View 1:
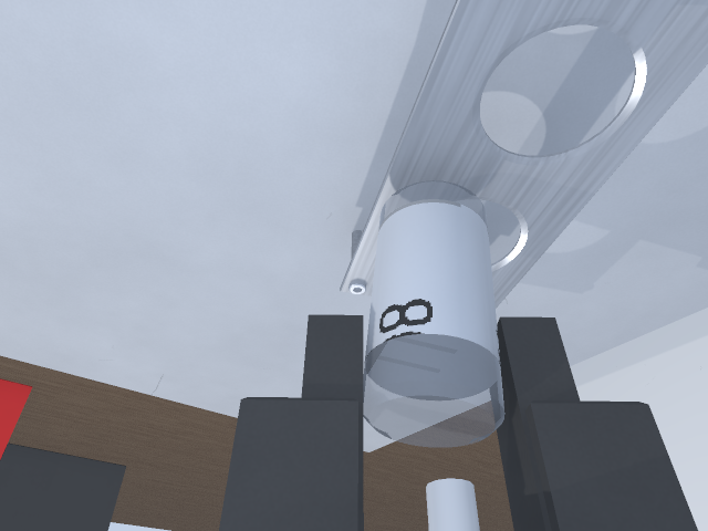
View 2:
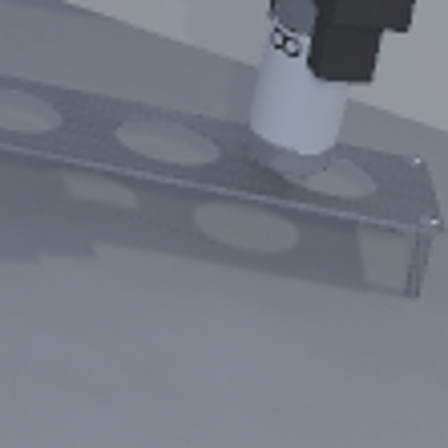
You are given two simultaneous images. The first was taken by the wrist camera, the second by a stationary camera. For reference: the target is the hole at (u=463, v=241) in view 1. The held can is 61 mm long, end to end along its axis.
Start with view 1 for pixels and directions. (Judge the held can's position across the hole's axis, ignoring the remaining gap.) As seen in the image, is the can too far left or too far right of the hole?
Too far left
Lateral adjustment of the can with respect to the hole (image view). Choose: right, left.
Right
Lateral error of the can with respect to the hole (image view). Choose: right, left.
Left
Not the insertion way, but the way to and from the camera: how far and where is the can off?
23.6 mm too close to the camera
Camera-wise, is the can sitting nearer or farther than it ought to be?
nearer
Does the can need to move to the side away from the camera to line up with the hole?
Yes
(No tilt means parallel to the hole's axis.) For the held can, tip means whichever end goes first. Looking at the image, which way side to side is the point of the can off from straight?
Right
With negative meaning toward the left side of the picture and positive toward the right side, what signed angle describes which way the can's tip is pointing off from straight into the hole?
+5°
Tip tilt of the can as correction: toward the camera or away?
As correction, the tip should be tilted 3° toward the camera.
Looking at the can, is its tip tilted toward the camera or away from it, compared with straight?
away
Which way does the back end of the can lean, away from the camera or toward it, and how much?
Toward the camera, 3 degrees.
